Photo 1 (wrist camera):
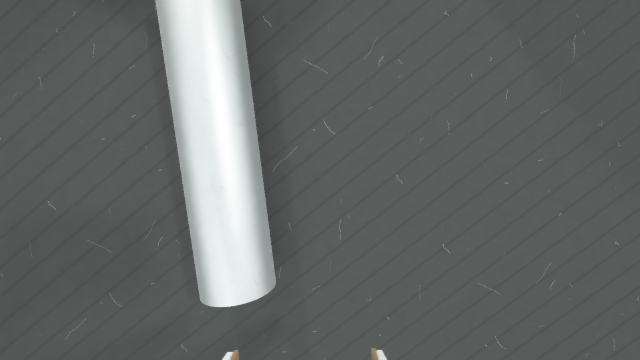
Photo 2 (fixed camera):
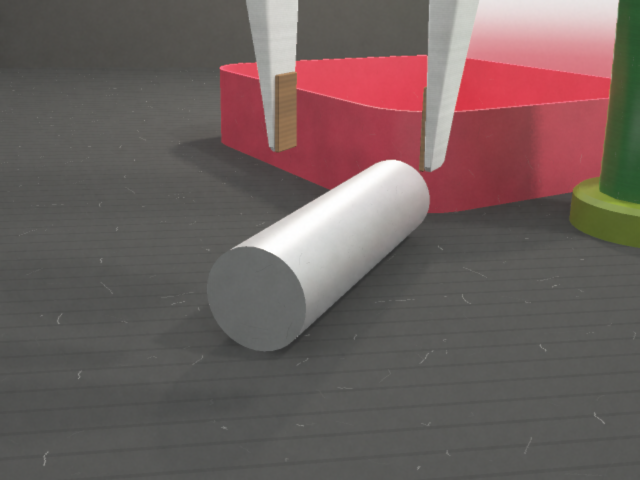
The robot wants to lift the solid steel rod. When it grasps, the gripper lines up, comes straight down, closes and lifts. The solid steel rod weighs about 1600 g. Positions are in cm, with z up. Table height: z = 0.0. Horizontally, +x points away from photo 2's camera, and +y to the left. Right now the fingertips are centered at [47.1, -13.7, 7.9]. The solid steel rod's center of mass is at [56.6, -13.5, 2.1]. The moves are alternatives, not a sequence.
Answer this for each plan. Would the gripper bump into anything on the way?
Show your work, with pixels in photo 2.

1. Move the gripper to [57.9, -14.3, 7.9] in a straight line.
Path of the gripper's tip: [353, 158] to [357, 106]
Height above the table: 7.9 cm to 7.9 cm
Nothing is in the way.
Answer: No

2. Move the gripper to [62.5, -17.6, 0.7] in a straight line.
Path of the gripper's tip: [353, 158] to [412, 229]
Height above the table: 7.9 cm to 0.7 cm
After 9.3 cm, a finger hits the solid steel rod at [332, 198].
Answer: Yes

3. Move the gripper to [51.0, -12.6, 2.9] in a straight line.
Path of the gripper's tip: [353, 158] to [317, 264]
Height above the table: 7.9 cm to 2.9 cm
After 5.0 cm, a finger hits the solid steel rod at [275, 228].
Answer: Yes
